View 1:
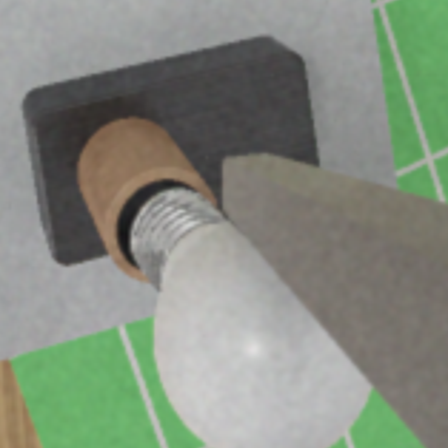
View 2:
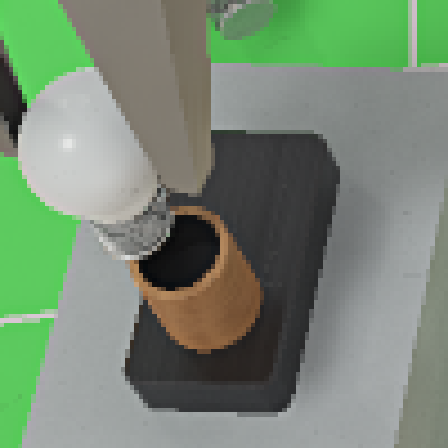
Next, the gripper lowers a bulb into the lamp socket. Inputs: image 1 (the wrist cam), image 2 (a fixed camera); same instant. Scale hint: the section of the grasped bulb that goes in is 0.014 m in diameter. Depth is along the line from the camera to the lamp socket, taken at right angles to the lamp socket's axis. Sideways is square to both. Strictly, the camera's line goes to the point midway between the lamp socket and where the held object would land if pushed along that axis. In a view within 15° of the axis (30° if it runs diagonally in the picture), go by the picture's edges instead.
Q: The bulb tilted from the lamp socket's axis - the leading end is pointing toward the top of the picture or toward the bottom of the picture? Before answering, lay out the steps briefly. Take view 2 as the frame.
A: Leading end at [135, 229]
30 mm back along its center line: [96, 143]
If it were straight, that would be at [90, 159]
The difference has a component of 17.0 px toward the top of the picture
At about 5.22 px/mm, that's 17.0 / 5.22 = 3.3 mm
Its back end leans asin(3.3 / 30) = 6° that way, so its leading end points toward the bottom of the picture
=> Down

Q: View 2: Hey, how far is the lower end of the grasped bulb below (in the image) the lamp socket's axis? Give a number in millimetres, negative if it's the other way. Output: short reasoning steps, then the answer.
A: Leading end at [135, 229], lamp socket at [178, 252]
Gap along the axis ≈ 12.0 mm
Pushed straight in, it lands at [153, 255]
Its miss has a component of 3.3 px toward the bottom of the picture
Scale that way ≈ 5.04 px/mm
Offset = 3.3 / 5.04 = 0.7 mm
=> +0.7

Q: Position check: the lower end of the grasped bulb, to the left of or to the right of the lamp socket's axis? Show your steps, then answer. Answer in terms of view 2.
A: Leading end at [135, 229], lamp socket at [178, 252]
Gap along the axis ≈ 12.0 mm
Pushed straight in, it lands at [153, 255]
Its miss has a component of 24.5 px left
Scale that way ≈ 5.23 px/mm
Offset = 24.5 / 5.23 = 4.7 mm
=> Left
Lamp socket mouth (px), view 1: [162, 226]
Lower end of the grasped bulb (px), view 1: [172, 232]
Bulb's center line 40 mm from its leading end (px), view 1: [302, 378]
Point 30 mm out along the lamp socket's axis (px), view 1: [219, 322]
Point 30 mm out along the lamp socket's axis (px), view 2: [135, 184]
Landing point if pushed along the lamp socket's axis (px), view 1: [153, 200]
